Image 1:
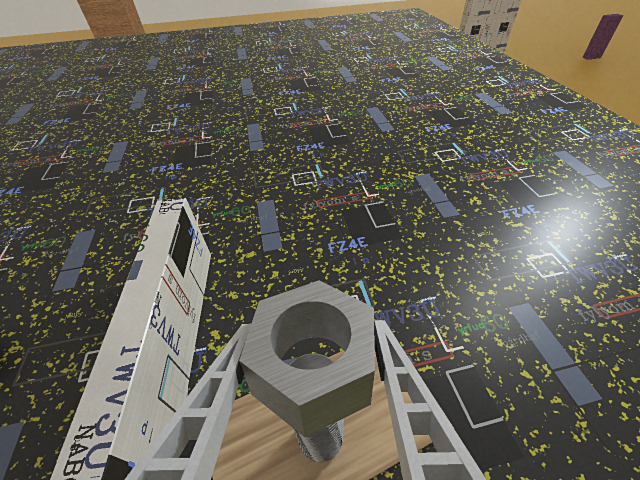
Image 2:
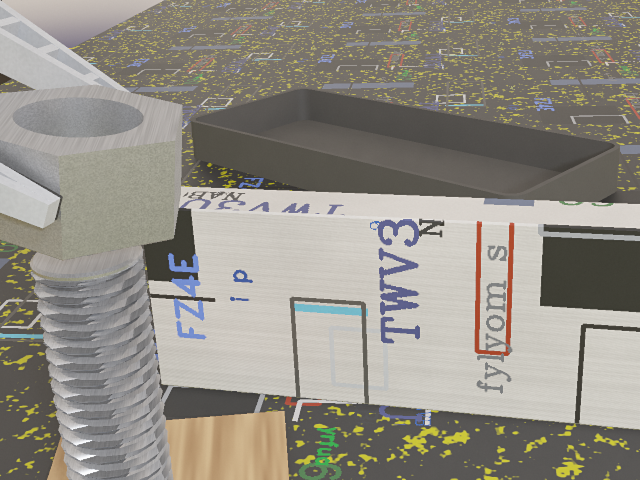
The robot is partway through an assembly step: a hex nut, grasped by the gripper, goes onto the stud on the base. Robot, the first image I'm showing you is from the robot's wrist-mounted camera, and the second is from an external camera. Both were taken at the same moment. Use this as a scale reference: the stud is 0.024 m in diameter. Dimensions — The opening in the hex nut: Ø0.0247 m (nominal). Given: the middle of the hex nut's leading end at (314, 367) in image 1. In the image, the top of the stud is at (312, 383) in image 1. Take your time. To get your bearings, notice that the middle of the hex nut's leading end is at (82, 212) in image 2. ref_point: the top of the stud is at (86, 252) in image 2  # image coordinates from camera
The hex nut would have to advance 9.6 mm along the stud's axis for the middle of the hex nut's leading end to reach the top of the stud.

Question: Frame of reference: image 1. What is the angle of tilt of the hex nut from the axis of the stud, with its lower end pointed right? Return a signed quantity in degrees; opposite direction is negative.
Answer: -2
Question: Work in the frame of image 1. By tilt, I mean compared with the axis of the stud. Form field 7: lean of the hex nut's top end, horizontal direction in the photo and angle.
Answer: Right, 2°
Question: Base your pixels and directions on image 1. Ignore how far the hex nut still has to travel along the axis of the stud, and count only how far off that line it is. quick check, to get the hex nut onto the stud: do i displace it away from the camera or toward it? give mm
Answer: toward the camera, 1 mm
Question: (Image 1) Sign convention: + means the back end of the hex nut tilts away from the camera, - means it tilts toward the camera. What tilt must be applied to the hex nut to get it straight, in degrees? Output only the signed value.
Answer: -8
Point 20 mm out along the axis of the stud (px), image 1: (308, 359)
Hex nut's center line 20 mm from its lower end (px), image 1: (311, 333)
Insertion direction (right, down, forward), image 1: [0.03, 0.69, 0.73]
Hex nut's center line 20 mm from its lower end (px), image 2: (79, 118)
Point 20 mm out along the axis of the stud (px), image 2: (72, 161)
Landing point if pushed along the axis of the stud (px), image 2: (88, 255)
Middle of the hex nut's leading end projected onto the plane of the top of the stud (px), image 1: (316, 378)
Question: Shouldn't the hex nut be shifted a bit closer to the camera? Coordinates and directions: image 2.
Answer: No
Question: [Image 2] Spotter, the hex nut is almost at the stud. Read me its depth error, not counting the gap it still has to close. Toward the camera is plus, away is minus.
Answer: +2 mm
